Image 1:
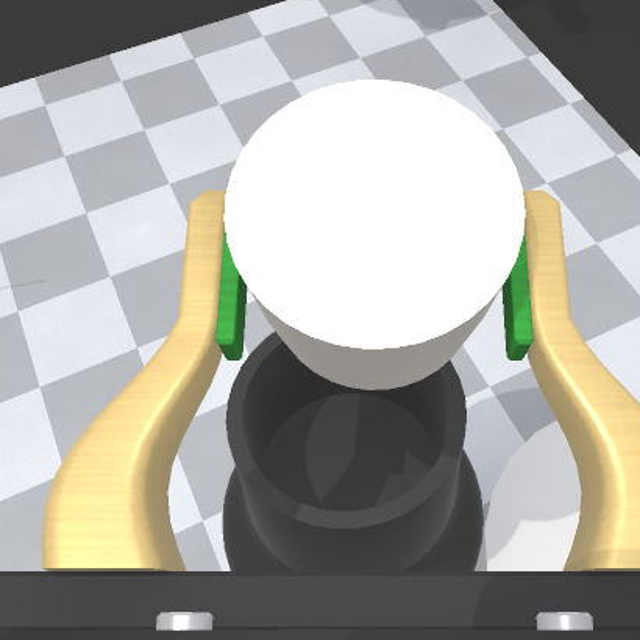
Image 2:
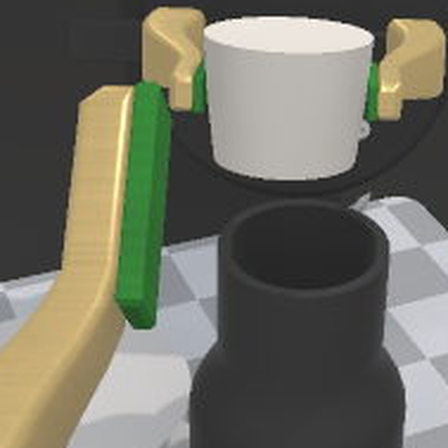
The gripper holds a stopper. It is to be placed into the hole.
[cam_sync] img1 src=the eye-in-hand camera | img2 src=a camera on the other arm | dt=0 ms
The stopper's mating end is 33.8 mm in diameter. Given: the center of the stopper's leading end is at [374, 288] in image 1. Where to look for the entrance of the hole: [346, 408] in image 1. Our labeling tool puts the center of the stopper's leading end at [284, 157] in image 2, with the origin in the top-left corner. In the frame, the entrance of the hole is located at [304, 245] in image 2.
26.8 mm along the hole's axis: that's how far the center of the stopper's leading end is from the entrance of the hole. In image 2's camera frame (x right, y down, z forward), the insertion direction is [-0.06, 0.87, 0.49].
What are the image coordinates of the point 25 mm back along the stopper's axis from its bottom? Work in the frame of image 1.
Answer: [374, 213]
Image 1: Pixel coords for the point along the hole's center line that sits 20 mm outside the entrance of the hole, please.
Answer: [342, 347]
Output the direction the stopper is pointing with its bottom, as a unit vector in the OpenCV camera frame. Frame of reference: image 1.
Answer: [0.00, 0.44, 0.90]
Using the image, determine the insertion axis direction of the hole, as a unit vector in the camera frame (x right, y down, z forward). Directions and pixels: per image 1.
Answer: [0.01, 0.63, 0.78]
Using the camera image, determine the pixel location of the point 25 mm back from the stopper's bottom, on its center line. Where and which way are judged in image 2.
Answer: [288, 44]
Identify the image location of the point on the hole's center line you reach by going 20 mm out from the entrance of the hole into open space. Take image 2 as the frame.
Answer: [307, 171]
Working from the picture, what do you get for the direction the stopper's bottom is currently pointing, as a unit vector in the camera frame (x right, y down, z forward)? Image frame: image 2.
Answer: [-0.05, 0.96, 0.28]
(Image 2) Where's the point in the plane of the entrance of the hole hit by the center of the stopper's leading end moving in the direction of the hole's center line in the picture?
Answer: [281, 258]
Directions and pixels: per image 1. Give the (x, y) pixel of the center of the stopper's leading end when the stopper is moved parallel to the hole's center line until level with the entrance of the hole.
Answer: [375, 377]
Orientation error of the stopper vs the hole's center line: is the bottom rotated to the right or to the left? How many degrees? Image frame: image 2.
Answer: left, 0.1°
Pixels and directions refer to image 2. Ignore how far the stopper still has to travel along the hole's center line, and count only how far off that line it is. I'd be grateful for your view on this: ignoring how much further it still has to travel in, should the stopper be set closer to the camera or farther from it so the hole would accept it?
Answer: farther
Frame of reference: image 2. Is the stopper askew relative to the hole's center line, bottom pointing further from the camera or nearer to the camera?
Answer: nearer
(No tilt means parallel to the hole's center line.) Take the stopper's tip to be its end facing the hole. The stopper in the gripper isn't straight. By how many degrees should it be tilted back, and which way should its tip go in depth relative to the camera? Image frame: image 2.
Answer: 13.0°, tip away from the camera
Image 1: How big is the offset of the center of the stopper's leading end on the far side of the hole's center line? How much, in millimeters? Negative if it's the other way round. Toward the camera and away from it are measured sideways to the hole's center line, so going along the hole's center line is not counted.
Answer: 5.7
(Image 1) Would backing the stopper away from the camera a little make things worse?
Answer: Yes
